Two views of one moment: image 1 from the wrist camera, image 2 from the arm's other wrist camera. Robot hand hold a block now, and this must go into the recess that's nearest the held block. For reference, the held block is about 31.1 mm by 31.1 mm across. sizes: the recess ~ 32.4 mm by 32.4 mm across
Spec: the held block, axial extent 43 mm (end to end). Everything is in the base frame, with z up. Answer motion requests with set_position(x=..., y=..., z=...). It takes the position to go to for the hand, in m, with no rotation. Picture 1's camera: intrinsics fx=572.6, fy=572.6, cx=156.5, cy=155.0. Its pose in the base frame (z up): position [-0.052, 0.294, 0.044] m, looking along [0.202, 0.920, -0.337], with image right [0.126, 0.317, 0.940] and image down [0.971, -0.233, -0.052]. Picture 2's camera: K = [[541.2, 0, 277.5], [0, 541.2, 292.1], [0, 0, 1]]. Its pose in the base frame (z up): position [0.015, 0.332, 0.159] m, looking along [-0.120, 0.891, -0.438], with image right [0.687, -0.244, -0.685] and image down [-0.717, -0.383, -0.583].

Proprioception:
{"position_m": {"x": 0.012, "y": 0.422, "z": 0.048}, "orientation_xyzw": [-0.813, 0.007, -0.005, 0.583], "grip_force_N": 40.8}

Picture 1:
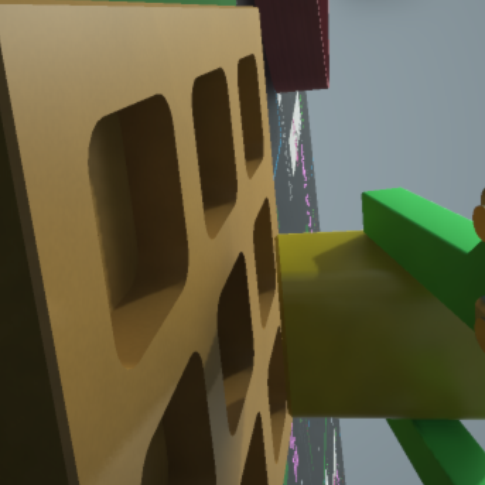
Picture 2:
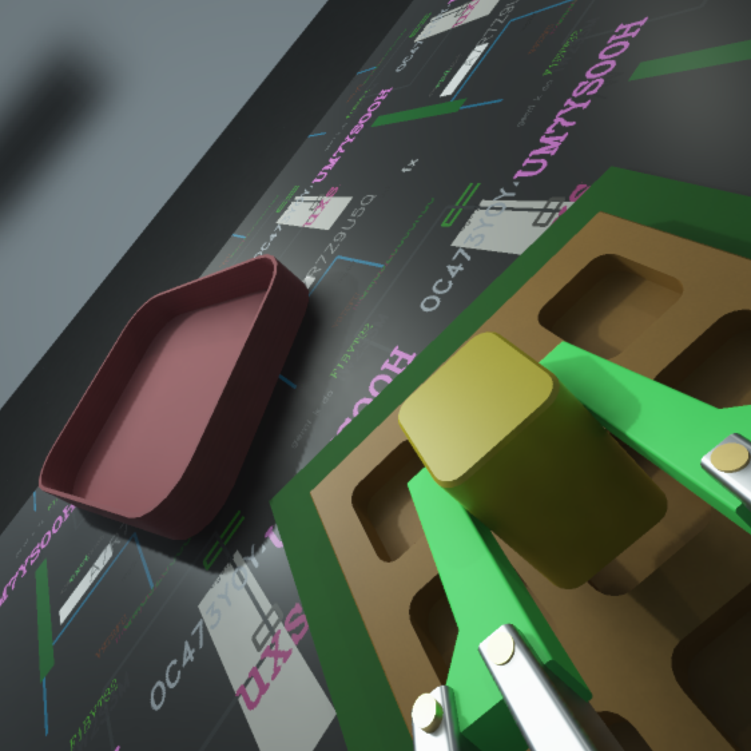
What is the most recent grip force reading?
40.8 N
